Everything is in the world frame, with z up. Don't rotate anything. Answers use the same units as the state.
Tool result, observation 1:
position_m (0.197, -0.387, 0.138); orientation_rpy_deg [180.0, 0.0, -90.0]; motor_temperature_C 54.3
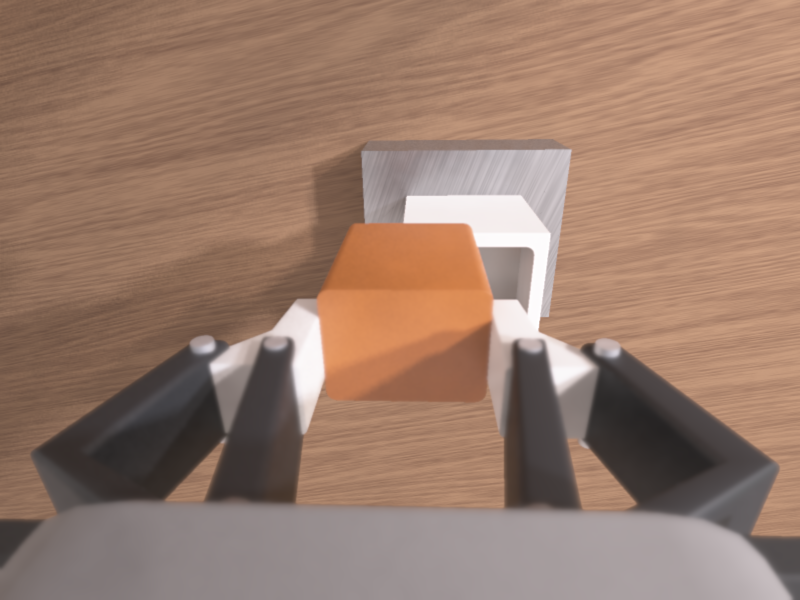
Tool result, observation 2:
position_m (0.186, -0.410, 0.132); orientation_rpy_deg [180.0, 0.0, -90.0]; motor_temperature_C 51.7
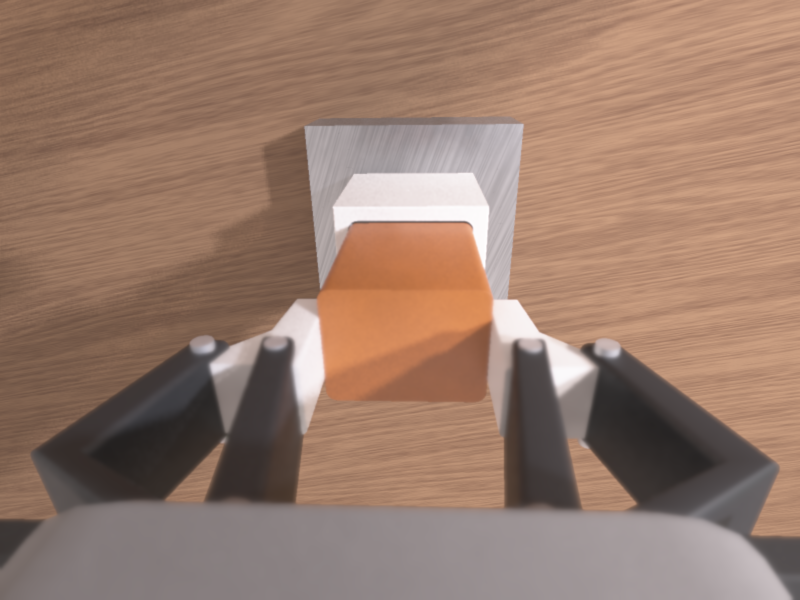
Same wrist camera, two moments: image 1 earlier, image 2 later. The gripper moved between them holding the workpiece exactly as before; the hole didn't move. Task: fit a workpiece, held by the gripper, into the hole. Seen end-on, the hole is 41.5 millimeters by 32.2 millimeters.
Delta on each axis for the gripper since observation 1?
(-0.011, -0.023, -0.006)
